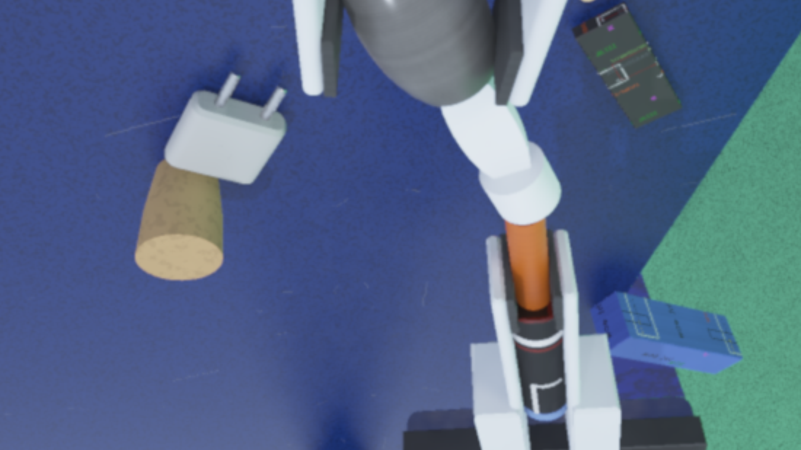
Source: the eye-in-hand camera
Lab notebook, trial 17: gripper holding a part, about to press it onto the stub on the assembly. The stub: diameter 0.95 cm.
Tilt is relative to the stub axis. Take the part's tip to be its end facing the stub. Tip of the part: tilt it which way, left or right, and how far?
16° to the left
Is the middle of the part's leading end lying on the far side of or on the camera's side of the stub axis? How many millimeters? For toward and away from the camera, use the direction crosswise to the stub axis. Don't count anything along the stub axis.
7 mm to the camera's side
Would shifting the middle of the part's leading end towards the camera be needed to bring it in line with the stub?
No
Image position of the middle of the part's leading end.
[529, 197]
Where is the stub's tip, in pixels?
[524, 210]
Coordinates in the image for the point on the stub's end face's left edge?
[504, 212]
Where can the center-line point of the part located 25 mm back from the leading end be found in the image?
[486, 124]
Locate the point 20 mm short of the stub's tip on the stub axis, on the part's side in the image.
[517, 153]
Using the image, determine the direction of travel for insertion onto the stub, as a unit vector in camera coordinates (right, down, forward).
[0.19, 0.68, 0.71]
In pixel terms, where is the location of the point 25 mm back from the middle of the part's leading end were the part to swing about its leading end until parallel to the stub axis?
[521, 116]
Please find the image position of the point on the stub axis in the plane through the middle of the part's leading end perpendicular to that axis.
[520, 174]
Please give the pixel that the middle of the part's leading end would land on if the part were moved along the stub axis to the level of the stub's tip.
[532, 233]
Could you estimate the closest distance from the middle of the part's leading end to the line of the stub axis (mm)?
7
